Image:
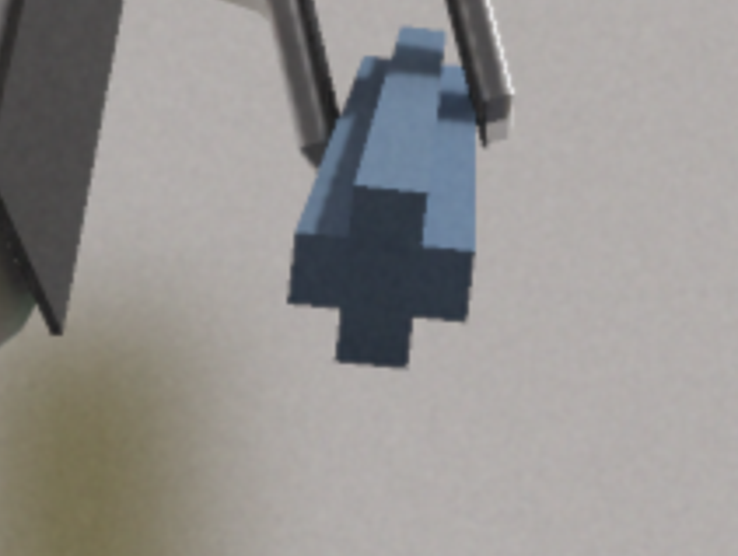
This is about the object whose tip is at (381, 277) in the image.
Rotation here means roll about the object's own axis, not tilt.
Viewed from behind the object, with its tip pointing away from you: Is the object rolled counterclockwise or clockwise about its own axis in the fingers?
counterclockwise
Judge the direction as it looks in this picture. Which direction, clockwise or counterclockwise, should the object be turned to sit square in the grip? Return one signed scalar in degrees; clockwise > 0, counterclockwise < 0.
-20.2
